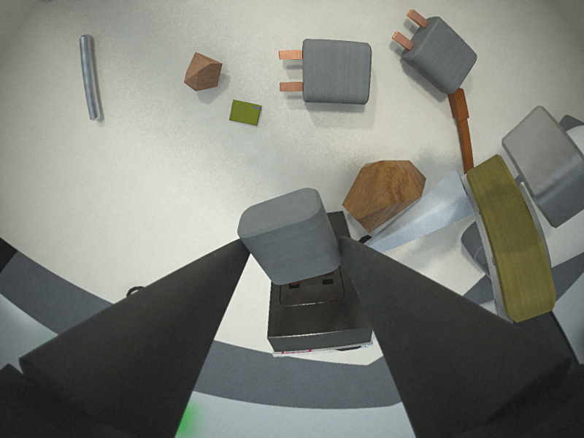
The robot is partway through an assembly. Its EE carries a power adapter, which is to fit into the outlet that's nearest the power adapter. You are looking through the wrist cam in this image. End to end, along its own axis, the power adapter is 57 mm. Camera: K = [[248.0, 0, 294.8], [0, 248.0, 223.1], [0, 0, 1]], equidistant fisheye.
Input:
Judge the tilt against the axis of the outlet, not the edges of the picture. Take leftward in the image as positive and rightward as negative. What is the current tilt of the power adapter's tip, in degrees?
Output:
-12°
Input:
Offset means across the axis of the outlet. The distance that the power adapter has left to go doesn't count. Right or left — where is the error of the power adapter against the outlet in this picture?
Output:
Right
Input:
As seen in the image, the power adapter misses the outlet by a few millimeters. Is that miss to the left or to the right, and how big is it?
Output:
To the right, 2 mm
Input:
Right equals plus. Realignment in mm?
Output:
-2 mm
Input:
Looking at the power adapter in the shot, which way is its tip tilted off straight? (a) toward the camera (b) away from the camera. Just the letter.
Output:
b
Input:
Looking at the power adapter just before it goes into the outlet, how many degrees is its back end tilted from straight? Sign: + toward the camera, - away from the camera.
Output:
+2°
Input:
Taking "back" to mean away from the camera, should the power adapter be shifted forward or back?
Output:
back
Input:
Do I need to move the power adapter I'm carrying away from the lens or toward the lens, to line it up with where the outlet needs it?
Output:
I need to move it away from the lens.
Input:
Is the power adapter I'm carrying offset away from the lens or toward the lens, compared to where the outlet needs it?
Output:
It's offset toward the lens.
